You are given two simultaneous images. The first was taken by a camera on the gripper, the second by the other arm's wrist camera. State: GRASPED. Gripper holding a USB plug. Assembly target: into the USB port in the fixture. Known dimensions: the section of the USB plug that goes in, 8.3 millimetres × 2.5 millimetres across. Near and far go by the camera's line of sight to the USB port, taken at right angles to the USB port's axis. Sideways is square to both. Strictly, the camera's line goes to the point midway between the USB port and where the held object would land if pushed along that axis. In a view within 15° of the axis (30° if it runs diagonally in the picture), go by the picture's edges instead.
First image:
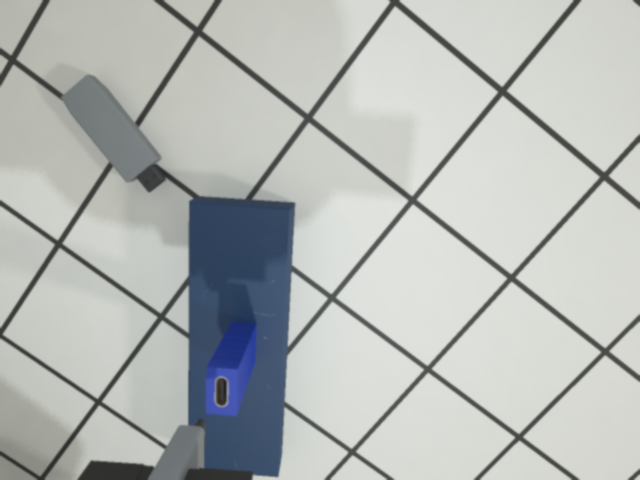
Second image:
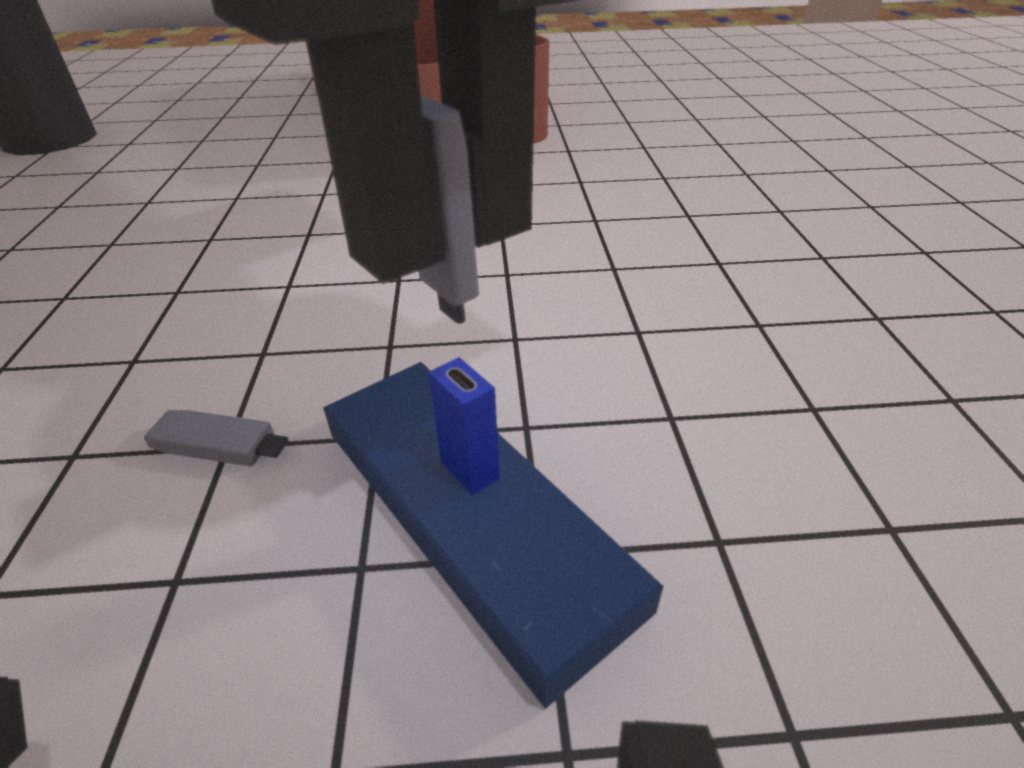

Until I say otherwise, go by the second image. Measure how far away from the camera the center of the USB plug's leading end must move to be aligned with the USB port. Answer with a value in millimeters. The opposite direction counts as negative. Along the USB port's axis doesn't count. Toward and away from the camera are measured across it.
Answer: 0.3

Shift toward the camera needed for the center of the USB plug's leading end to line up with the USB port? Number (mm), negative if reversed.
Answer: -0.3

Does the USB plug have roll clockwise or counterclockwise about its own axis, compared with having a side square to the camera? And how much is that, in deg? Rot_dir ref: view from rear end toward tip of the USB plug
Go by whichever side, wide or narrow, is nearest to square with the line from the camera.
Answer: counterclockwise, 30°

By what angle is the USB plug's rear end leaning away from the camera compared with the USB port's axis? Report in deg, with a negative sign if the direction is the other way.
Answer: -1

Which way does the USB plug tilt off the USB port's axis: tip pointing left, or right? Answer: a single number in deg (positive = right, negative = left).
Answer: 1

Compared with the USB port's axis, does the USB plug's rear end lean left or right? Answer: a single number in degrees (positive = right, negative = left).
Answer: -1
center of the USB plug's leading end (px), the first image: [200, 432]
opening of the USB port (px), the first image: [221, 391]
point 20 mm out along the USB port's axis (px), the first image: [201, 436]
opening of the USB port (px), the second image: [461, 379]
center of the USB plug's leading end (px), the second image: [452, 315]
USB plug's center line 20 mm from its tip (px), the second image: [441, 230]
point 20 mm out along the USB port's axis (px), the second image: [454, 308]
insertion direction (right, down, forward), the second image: [0.02, 0.75, 0.66]
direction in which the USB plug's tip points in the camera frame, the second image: [0.04, 0.74, 0.67]
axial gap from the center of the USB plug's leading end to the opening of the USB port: 18.5 mm
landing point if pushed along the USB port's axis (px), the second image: [459, 380]
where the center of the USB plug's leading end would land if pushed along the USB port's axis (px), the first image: [219, 391]

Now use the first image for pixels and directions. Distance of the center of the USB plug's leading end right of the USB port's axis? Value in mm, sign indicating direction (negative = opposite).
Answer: -0.6

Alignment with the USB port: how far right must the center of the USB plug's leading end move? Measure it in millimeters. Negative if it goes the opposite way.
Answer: 0.6
